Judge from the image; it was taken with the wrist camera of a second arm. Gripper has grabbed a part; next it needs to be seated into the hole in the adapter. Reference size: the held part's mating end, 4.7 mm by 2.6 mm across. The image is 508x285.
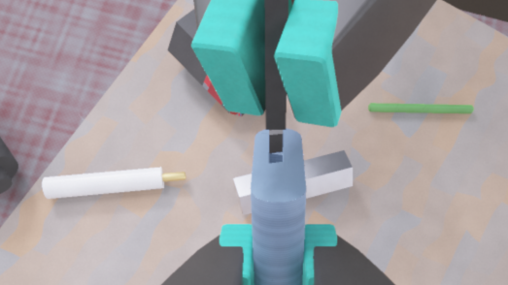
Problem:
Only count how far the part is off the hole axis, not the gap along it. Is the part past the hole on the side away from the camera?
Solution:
No

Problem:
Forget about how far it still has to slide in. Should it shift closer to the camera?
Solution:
No

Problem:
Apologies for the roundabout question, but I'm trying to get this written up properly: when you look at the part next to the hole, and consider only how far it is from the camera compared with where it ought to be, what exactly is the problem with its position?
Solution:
It's too close to the camera
